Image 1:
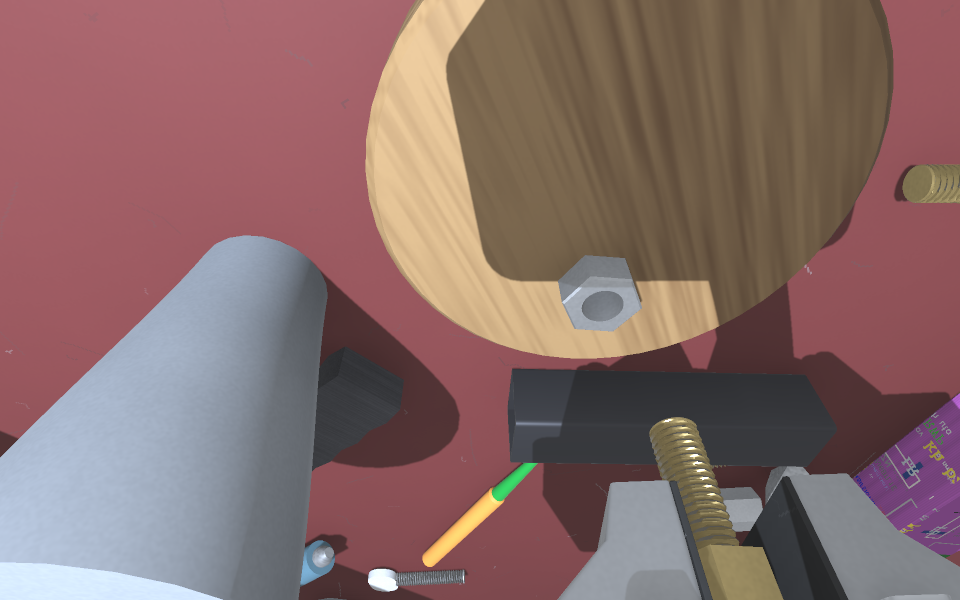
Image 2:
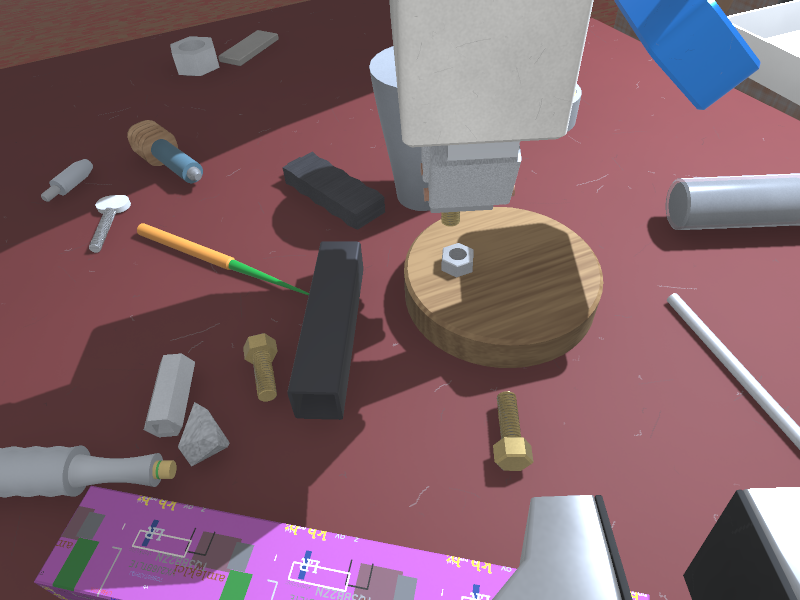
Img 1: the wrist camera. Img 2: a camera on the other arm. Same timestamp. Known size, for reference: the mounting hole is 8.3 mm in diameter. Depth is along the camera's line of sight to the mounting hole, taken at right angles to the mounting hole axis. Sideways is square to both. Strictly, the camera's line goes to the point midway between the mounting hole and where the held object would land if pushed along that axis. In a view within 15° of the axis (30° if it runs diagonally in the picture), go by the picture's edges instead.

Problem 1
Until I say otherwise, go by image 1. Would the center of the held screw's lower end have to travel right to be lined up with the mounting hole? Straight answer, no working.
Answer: No

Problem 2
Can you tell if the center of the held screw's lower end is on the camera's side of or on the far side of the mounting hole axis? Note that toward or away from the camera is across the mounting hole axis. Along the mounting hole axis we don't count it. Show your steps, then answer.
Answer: Image 1: tip at (672, 429), mounting hole at (602, 306)
Image 2: tip at (450, 221), mounting hole at (457, 254)
Let g be the gap along the axis, d the offset away from image 1's camera, and s the offset to the right in image 1
s ≈ 5.6 mm
In image 1 it looks 23.0 mm out along the axis: 0.7 g + 0.72 d - 0.03 s = 23.0
In image 2 it looks 13.6 mm out along the axis: 0.74 g - 0.3 d - 0.6 s = 13.6
Solving: g = 25.8 mm, d = 7.1 mm
Answer: Far side
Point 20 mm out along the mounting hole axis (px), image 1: (623, 385)
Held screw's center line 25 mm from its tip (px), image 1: (724, 588)
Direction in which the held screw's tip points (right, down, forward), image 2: [0.03, 0.68, 0.73]
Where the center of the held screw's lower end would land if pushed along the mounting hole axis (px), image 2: (448, 265)
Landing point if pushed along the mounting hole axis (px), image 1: (637, 322)

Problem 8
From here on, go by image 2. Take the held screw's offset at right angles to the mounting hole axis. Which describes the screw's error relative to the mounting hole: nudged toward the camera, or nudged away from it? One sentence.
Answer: It's nudged toward the camera.

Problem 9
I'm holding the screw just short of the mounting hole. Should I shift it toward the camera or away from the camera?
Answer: I should shift it away from the camera.
